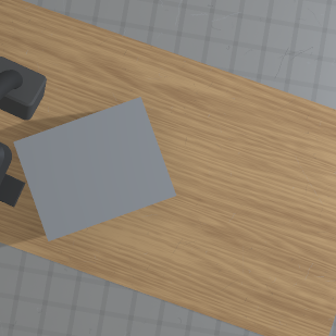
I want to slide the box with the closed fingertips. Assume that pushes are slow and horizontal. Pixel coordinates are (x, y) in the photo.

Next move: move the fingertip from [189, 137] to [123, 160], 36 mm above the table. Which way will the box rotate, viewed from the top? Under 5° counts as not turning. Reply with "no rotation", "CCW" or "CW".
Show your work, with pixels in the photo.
In the photo, it goes mostly left.
The center of mass is at [94, 169].
The push's line passes through the center of mass.
Pushing left, through the center of mass, slides it with almost no turn.
Answer: no rotation
